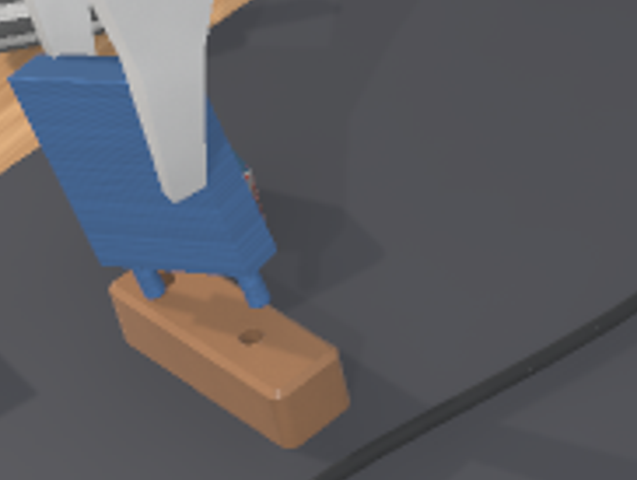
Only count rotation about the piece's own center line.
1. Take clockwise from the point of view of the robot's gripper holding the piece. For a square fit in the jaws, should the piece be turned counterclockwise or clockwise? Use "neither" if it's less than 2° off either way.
Clockwise
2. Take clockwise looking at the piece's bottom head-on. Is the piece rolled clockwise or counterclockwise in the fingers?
Clockwise
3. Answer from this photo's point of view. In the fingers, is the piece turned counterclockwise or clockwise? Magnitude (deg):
Counterclockwise, 25°
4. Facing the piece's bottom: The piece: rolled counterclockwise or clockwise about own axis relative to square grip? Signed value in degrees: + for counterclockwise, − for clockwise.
-25
